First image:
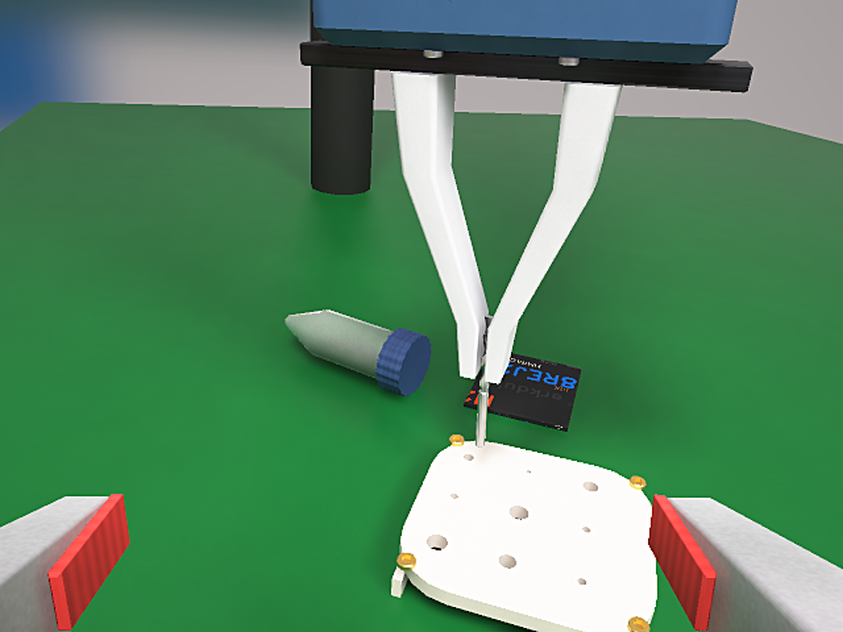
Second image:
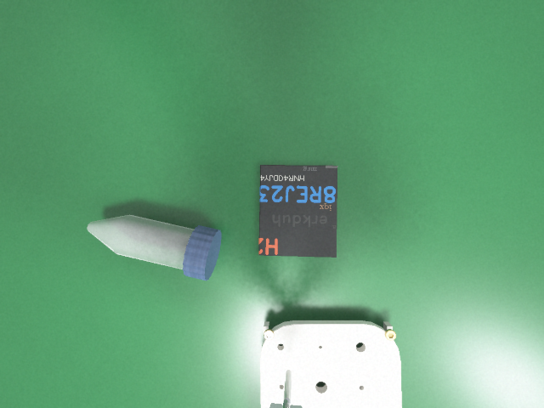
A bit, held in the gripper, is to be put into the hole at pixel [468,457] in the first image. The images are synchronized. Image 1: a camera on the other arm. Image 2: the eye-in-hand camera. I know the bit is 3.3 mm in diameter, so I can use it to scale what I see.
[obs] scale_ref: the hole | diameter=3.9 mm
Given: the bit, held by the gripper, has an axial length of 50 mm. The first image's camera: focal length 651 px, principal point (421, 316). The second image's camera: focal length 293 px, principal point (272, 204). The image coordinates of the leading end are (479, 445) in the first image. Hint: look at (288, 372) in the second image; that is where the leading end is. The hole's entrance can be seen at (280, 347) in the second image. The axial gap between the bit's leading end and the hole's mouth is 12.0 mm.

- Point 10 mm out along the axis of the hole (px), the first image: (471, 435)
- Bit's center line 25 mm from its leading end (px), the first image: (484, 384)
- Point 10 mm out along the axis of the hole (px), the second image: (280, 356)
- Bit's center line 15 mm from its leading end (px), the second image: (287, 391)
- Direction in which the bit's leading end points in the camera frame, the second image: [0.10, 0.00, 1.00]
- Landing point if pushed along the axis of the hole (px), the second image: (288, 360)
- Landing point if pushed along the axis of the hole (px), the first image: (476, 472)
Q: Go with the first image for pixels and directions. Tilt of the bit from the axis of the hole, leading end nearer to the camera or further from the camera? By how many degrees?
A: 0.7° further
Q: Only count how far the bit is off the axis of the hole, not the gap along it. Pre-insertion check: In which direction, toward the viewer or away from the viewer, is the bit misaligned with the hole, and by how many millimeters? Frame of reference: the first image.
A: Toward the viewer, 7.9 mm
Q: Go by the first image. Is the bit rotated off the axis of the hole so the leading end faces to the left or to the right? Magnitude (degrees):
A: 2.6° right
